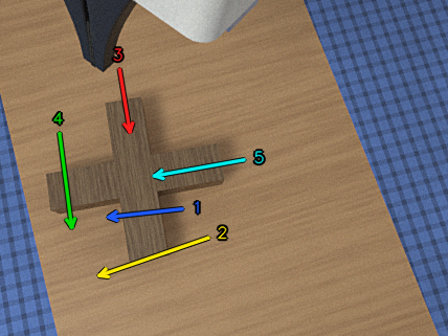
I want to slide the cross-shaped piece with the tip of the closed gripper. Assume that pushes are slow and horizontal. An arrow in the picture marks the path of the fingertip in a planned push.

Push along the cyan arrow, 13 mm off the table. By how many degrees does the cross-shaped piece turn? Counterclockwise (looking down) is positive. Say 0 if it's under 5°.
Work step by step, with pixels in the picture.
The push goes from (244, 159) to (154, 175).
In the picture, it goes mostly left.
The center of mass is at (137, 179).
The push's line passes through the center of mass.
Pushing left, through the center of mass, slides it with almost no turn.
Answer: 0
